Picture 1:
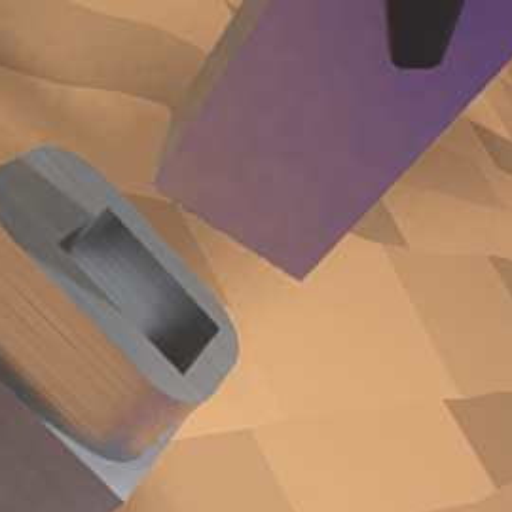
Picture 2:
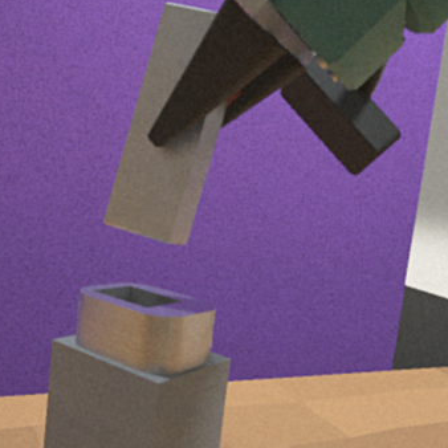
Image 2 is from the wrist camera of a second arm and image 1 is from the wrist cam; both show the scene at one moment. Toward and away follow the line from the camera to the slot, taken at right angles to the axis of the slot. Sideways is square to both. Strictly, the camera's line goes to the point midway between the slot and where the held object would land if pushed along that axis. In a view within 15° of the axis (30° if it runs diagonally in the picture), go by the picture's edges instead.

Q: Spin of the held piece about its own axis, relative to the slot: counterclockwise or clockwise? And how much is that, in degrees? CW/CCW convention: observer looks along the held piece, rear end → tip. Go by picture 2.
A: 19.4 degrees counterclockwise

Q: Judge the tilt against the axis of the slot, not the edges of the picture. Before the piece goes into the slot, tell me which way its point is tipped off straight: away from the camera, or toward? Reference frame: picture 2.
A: Toward

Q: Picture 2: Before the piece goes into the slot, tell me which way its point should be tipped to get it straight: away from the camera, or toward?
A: Away

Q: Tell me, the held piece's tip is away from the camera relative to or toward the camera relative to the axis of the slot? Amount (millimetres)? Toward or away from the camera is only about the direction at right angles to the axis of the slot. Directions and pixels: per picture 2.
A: 1 mm away

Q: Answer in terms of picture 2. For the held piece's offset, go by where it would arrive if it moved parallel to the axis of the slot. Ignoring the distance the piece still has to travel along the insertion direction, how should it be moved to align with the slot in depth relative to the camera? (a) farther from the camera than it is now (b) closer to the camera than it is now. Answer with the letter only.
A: b

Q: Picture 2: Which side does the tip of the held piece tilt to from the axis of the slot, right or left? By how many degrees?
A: 10.0 degrees left

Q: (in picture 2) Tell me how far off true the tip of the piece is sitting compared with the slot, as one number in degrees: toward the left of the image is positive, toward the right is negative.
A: 10.0°

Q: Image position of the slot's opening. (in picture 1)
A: (144, 289)

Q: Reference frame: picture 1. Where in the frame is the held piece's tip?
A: (233, 202)

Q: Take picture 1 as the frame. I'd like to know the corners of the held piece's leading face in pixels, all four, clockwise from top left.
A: (172, 125), (303, 214), (293, 278), (153, 188)

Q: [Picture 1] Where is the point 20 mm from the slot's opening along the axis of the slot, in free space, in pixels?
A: (224, 205)

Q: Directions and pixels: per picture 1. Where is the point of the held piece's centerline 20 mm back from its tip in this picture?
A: (316, 95)

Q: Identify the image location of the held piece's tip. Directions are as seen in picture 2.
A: (145, 235)

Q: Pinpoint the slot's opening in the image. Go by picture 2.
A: (138, 295)

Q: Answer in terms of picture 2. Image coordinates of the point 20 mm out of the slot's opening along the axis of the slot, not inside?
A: (143, 240)

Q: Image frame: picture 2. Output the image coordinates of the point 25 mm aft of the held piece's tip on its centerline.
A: (164, 167)

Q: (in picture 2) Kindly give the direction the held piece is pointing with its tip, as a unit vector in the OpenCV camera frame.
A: [-0.28, 0.96, 0.04]

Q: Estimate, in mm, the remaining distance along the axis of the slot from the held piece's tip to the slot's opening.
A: 22 mm

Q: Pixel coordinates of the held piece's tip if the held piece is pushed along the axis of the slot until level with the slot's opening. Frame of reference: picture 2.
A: (139, 295)

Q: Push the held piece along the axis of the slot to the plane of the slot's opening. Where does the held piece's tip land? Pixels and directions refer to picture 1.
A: (144, 294)
